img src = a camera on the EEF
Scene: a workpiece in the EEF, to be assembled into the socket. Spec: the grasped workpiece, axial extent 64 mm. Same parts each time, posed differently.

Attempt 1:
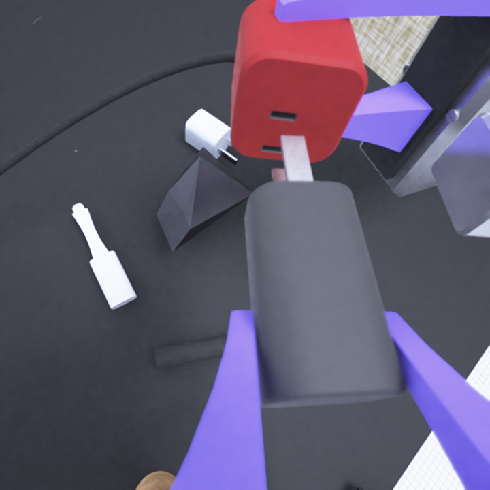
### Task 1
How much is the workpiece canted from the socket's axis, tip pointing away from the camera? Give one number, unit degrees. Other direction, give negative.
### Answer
-1.1

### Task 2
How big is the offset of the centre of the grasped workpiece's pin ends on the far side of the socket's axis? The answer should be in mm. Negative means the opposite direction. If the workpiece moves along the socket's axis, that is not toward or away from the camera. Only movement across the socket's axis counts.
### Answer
1

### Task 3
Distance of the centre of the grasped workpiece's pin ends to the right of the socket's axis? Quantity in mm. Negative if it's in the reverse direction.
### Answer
2

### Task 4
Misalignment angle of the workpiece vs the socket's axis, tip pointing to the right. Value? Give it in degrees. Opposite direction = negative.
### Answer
-3.4
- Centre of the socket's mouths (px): (278, 133)

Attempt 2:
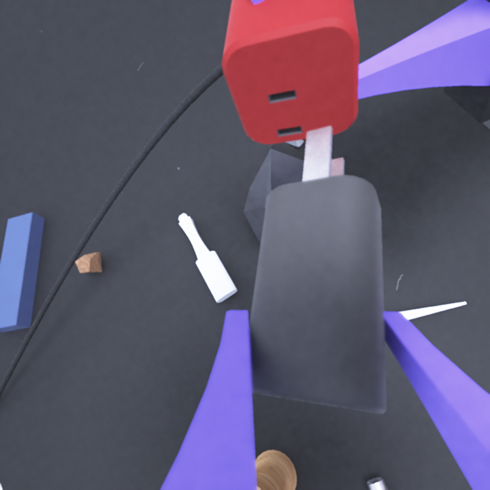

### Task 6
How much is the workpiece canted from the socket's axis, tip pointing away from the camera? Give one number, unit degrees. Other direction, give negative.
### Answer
-2.0

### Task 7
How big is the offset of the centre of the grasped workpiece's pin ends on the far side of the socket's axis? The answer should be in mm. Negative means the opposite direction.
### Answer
2

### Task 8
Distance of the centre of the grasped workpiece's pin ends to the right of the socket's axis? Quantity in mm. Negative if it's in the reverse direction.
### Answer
11

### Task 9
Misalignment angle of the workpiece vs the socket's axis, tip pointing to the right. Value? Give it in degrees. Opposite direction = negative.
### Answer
4.7
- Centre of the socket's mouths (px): (286, 115)

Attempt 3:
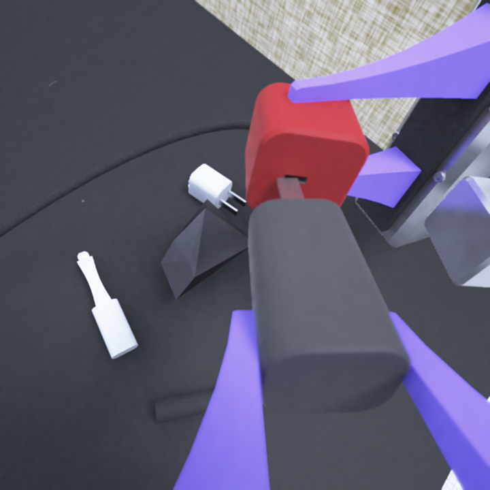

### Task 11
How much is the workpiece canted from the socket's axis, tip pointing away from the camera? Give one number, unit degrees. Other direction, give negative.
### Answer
12.3

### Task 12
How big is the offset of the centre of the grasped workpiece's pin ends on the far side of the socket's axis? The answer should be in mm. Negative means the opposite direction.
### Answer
-1

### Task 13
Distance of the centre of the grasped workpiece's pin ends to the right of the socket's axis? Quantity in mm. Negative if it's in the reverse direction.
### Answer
-2

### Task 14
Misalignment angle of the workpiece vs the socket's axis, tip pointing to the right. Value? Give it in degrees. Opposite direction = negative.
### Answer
-3.7
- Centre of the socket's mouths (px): (289, 193)

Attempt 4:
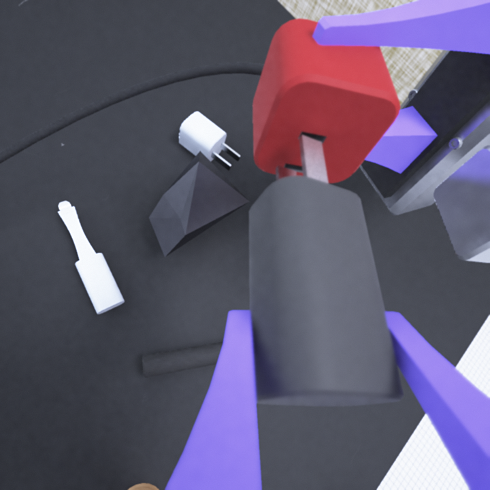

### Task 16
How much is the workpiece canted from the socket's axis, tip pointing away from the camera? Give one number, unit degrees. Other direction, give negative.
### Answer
0.0

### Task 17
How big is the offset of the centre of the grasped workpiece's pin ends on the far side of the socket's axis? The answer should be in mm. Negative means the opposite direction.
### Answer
-3

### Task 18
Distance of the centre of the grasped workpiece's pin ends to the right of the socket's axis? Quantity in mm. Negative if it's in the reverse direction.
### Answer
-2

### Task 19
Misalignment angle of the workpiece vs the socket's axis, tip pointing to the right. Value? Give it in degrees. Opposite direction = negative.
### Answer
0.0
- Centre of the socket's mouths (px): (303, 153)

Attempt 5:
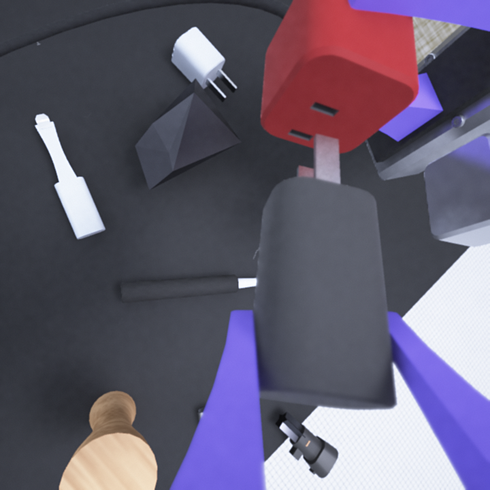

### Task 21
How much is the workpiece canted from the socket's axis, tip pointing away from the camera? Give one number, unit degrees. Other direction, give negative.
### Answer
11.5

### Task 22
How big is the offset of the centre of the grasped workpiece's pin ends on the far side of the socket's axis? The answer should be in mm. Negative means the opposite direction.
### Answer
2

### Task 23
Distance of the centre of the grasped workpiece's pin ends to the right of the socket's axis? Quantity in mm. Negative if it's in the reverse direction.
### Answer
1

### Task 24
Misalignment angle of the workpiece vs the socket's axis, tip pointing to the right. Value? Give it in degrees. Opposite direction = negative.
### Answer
-0.6
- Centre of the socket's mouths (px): (311, 123)

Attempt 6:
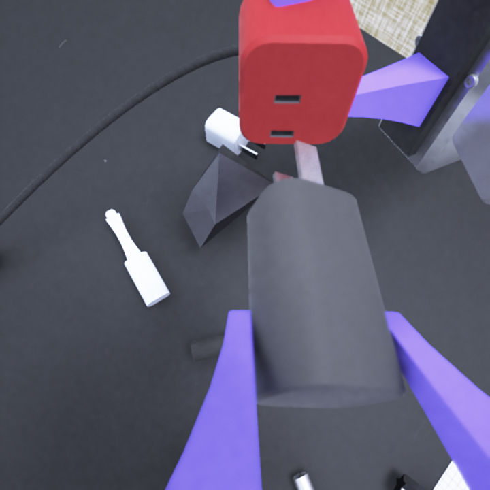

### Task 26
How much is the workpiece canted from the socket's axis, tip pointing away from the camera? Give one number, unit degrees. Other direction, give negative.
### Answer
2.8

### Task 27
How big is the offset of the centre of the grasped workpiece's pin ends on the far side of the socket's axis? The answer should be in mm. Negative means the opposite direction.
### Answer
4

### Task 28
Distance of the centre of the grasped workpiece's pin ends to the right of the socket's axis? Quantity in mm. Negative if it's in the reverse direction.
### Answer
1

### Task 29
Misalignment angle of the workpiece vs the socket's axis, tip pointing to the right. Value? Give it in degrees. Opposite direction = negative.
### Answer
-0.8
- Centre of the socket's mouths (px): (284, 117)

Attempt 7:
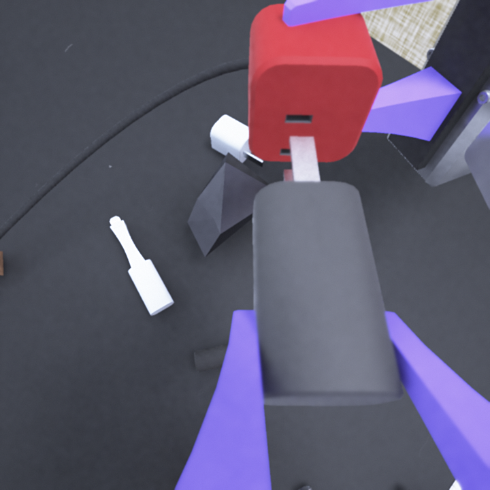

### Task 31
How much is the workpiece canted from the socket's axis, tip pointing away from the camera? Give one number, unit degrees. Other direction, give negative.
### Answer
0.0

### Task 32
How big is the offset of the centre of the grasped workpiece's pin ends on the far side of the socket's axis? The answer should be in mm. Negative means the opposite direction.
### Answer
0

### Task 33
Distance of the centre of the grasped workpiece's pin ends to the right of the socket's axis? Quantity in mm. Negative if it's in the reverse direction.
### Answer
0

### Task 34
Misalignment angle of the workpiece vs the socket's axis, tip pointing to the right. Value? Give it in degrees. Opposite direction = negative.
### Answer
0.0
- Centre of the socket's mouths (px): (295, 136)

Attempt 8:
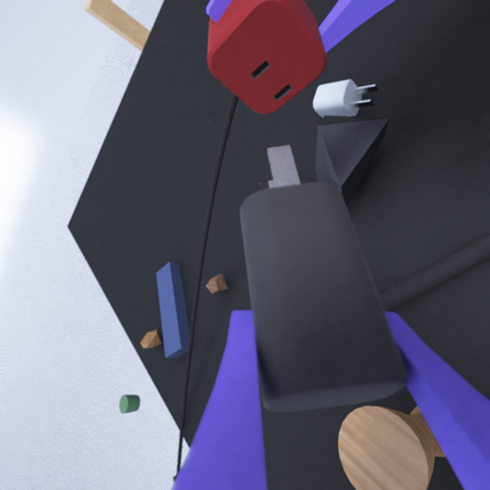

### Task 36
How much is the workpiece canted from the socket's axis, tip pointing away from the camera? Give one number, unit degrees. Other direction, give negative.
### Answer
2.5

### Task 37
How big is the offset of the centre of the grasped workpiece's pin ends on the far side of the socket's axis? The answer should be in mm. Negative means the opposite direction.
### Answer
-2

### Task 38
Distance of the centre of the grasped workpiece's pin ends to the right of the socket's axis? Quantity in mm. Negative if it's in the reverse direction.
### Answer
-1

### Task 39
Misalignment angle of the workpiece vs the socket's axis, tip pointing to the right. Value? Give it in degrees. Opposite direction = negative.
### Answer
-4.4
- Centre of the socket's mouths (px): (271, 81)
